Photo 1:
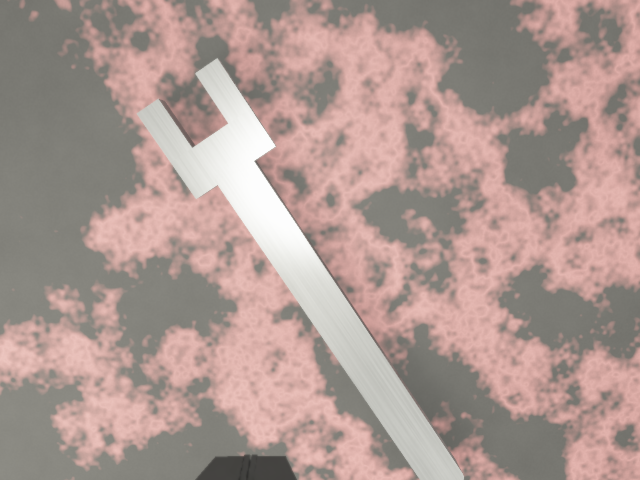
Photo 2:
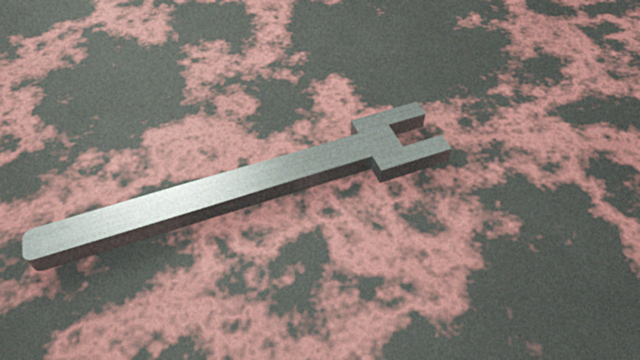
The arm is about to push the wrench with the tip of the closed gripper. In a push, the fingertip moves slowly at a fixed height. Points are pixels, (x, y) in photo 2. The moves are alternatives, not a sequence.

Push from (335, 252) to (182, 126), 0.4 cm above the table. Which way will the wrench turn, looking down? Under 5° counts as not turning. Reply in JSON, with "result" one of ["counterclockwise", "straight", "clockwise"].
{"result": "clockwise"}

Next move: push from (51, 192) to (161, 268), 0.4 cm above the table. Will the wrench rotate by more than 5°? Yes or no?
Yes

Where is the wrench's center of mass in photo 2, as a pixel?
(266, 180)

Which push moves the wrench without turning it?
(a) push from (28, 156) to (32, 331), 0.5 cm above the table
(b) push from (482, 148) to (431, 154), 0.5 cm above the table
(b)

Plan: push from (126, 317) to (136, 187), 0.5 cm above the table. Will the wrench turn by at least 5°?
Yes.

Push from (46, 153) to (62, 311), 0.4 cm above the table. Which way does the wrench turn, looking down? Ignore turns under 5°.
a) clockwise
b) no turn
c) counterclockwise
c

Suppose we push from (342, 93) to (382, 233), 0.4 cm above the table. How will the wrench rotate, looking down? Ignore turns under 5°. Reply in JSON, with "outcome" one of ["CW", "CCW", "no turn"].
{"outcome": "CW"}

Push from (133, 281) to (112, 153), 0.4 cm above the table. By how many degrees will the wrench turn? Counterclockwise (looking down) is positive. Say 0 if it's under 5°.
-30

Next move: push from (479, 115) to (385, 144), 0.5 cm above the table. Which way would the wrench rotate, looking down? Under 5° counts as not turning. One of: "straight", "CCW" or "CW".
straight

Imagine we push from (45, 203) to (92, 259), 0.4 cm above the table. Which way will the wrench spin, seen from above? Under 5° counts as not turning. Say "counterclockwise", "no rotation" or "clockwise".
counterclockwise
